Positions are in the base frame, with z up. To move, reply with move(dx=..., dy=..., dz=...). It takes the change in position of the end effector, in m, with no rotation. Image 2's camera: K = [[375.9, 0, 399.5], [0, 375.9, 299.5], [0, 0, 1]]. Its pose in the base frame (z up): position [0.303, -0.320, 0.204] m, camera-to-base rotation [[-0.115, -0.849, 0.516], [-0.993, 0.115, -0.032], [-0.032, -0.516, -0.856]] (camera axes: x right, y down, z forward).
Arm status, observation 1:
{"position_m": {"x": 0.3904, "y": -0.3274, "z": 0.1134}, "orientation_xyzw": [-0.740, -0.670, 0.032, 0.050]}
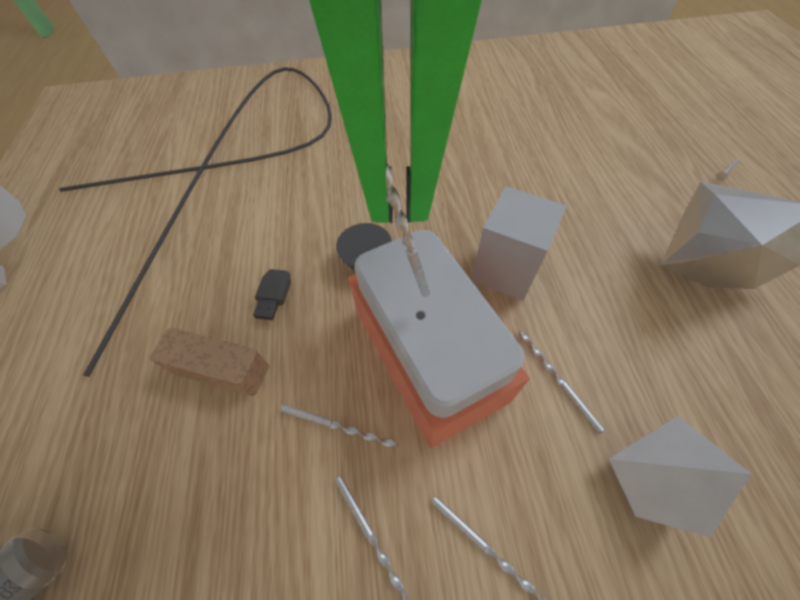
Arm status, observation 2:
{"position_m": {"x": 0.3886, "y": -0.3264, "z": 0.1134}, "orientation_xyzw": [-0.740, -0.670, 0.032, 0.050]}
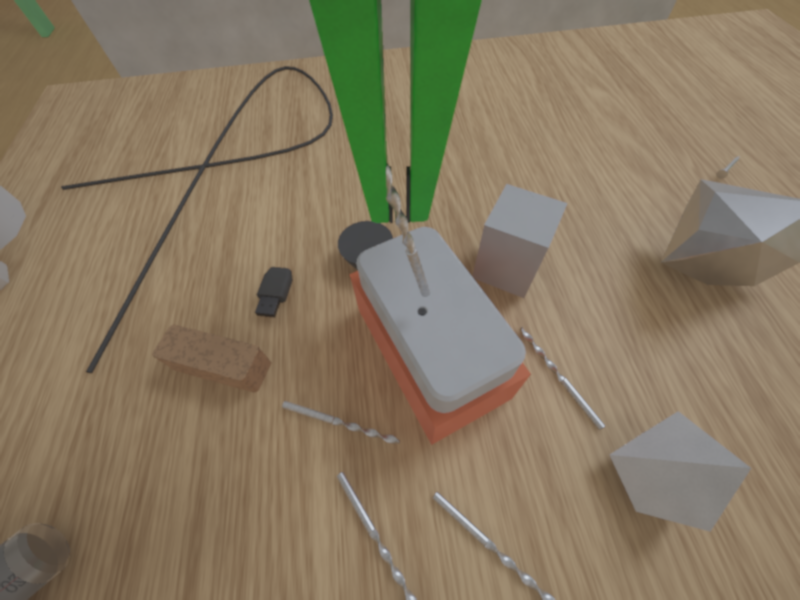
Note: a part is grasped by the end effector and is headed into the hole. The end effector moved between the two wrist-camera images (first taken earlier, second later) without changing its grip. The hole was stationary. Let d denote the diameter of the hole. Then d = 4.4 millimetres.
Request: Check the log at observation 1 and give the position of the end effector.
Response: {"x": 0.3904, "y": -0.3274, "z": 0.1134}

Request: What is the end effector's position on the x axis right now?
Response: 0.3886

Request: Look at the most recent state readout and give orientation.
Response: [-0.740, -0.670, 0.032, 0.050]
